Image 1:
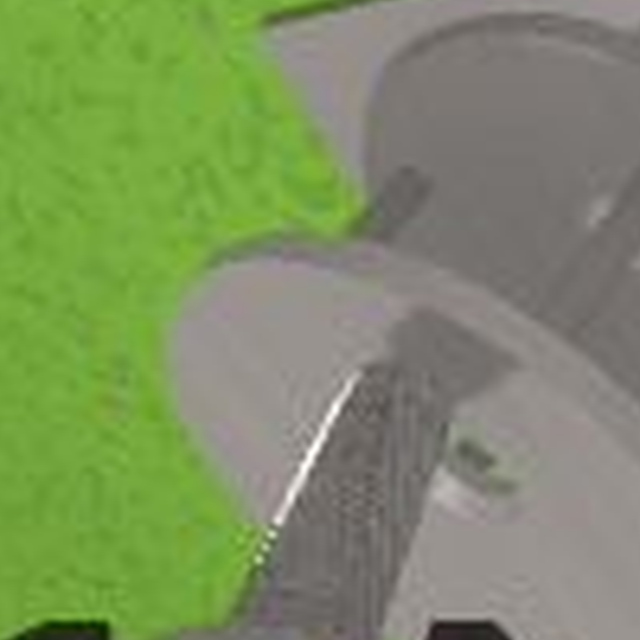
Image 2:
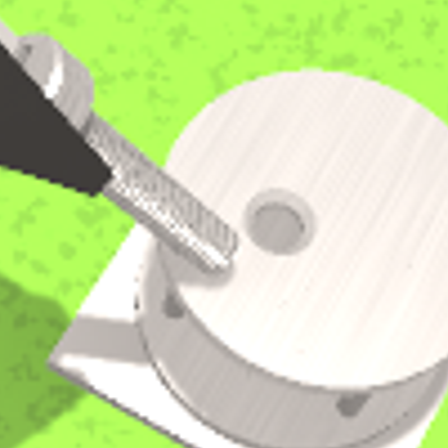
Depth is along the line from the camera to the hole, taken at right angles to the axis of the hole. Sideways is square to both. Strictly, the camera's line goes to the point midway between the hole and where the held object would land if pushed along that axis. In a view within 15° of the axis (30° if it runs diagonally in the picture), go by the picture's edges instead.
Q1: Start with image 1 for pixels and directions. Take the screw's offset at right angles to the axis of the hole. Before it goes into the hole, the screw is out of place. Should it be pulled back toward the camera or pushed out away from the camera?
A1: Pushed out
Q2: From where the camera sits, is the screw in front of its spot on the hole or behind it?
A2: in front
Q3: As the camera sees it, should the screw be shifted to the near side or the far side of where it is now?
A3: the far side
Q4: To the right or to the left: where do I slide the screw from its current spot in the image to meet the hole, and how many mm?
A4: To the right, 8 mm
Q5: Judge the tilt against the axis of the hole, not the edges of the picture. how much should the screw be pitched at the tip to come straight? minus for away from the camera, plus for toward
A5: +39°
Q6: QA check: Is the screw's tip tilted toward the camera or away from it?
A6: The tip is tilted 39° away from the camera.
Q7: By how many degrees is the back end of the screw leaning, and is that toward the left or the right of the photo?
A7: 7°, toward the right.
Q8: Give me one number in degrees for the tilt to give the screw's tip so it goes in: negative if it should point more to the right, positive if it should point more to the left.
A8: -7°
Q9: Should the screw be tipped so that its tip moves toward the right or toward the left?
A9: Its tip should move toward the right.
